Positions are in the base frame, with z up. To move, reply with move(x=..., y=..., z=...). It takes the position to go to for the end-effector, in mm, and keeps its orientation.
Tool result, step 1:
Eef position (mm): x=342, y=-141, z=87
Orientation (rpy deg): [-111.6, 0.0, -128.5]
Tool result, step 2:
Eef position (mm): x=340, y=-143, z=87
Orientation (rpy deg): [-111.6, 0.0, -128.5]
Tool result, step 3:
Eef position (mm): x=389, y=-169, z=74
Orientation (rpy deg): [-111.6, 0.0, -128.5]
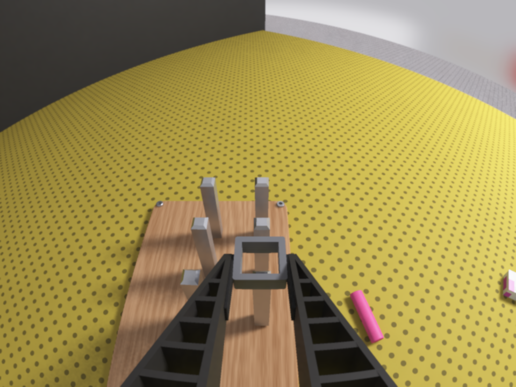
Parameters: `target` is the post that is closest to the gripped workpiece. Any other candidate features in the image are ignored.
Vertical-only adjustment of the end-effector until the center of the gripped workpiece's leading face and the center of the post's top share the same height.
move(x=389, y=-169, z=67)

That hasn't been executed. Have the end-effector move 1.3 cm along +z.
move(x=389, y=-169, z=87)

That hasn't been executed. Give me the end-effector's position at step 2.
x=340, y=-143, z=87

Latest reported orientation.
[-111.6, 0.0, -128.5]
